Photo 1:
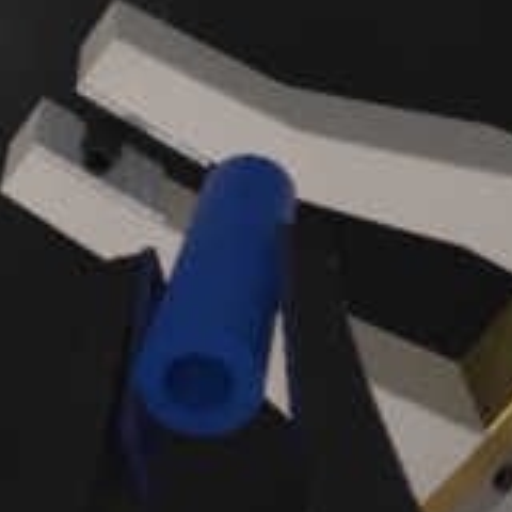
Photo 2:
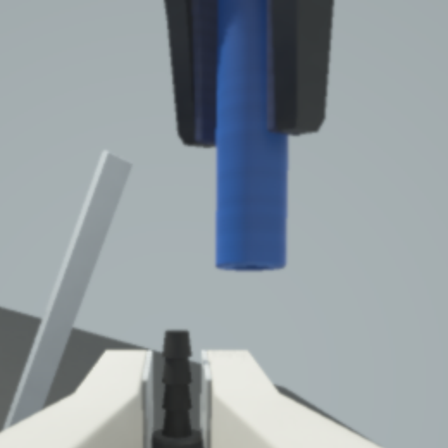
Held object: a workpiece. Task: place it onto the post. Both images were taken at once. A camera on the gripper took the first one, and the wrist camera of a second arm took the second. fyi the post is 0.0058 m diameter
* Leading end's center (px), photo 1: (249, 195)
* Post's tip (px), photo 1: (98, 160)
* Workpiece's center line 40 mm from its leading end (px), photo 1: (210, 343)
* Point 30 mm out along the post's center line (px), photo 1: (69, 266)
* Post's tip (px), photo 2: (177, 330)
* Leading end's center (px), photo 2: (250, 267)
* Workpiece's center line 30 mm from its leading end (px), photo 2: (253, 77)
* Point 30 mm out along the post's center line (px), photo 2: (177, 166)
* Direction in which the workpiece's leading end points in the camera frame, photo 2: [-0.01, 1.00, 0.07]
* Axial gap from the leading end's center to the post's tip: 12.1 mm
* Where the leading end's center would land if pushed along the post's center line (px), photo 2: (248, 341)
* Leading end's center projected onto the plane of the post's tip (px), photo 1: (248, 157)

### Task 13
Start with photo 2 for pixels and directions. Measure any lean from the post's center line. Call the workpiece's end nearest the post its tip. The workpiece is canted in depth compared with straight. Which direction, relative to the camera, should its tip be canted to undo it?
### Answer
Away from the camera

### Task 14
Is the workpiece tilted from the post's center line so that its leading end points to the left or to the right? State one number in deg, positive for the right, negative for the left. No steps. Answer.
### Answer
0

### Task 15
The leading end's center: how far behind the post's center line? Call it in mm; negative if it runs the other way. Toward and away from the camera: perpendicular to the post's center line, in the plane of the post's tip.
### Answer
-15.2

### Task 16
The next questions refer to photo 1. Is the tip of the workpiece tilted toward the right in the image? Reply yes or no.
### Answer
yes
